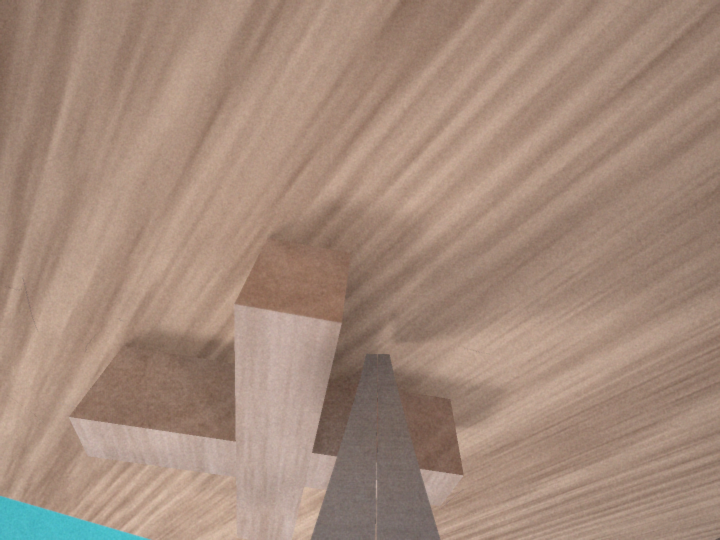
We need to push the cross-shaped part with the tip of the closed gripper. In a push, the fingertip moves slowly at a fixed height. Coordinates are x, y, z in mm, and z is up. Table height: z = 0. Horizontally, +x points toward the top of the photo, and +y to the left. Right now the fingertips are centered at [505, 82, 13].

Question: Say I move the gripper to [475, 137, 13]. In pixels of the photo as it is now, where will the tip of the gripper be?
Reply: [241, 407]

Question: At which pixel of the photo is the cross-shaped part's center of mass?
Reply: [281, 425]

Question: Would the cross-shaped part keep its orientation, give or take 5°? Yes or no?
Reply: No

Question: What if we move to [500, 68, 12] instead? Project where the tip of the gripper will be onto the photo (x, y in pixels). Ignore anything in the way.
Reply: [412, 373]

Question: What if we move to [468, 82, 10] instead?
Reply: [375, 416]
